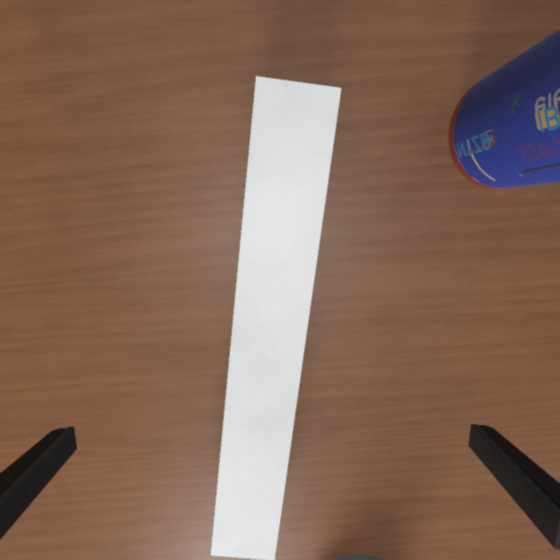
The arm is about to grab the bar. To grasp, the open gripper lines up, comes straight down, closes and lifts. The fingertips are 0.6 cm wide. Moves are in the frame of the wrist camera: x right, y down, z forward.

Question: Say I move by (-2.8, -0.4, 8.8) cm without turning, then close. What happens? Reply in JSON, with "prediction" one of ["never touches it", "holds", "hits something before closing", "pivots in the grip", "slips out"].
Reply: {"prediction": "holds"}

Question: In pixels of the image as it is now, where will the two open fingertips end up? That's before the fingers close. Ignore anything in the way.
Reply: (130, 344) and (312, 343)

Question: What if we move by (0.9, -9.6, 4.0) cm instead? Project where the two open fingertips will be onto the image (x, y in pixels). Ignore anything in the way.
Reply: (174, 114) and (429, 116)

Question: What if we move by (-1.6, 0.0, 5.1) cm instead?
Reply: (116, 373) and (351, 372)
